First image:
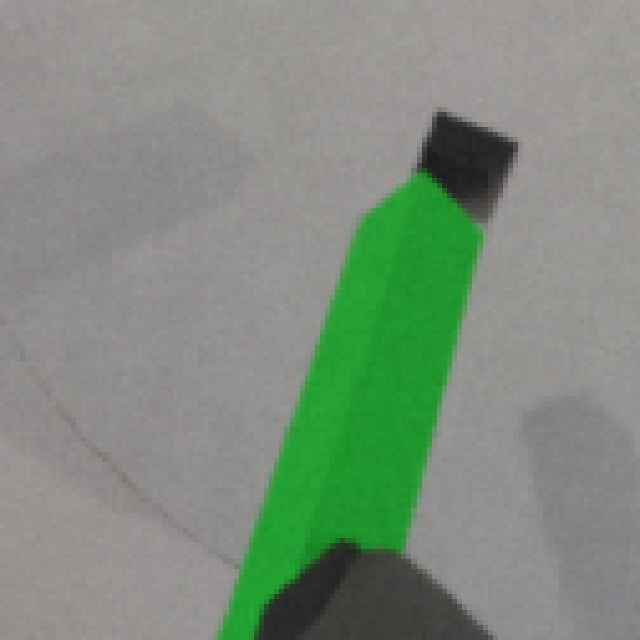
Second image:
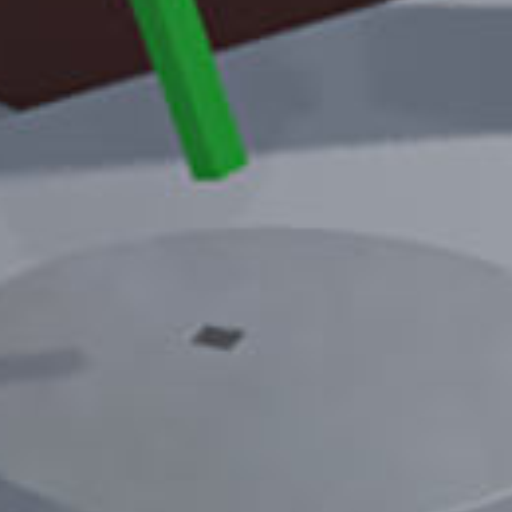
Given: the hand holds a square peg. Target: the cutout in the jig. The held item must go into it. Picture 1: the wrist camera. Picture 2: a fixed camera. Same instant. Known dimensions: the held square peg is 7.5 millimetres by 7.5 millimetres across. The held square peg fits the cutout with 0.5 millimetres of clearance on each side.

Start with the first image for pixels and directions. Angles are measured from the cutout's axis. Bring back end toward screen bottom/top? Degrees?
Toward screen top, 20°

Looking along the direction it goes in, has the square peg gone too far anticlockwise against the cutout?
No

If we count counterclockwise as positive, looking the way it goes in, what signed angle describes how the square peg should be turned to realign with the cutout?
25°

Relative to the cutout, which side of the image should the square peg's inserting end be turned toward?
Left

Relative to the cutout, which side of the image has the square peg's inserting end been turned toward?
Right
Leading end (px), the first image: (421, 225)
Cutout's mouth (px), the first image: (462, 168)
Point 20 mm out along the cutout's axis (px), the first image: (459, 206)
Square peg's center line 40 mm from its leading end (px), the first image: (333, 525)
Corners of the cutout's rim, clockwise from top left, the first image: (437, 109), (520, 144), (487, 226), (405, 192)
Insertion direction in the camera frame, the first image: [-0.02, -0.37, 0.93]
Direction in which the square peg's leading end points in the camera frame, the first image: [0.11, -0.66, 0.74]
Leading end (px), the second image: (221, 172)
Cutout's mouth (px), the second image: (216, 336)
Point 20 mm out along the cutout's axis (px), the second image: (218, 233)
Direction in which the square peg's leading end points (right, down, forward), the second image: [0.31, 0.94, 0.12]
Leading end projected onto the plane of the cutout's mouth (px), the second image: (218, 329)
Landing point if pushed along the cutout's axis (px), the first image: (432, 165)
